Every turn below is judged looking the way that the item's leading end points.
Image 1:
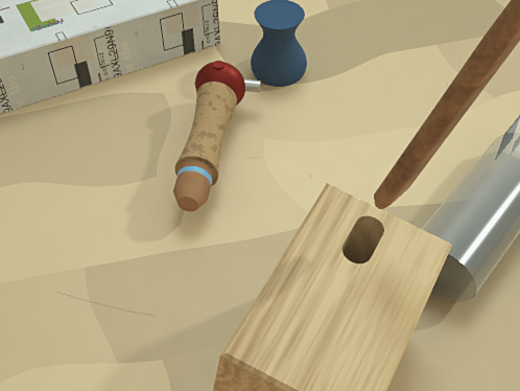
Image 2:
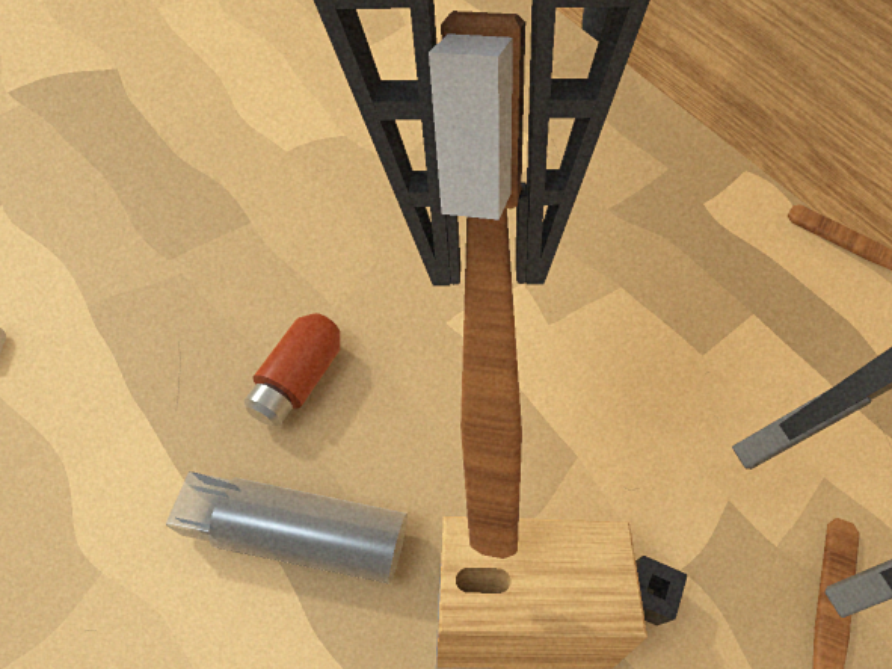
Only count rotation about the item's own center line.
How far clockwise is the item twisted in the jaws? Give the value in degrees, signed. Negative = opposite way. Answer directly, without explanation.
14

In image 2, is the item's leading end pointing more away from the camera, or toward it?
away
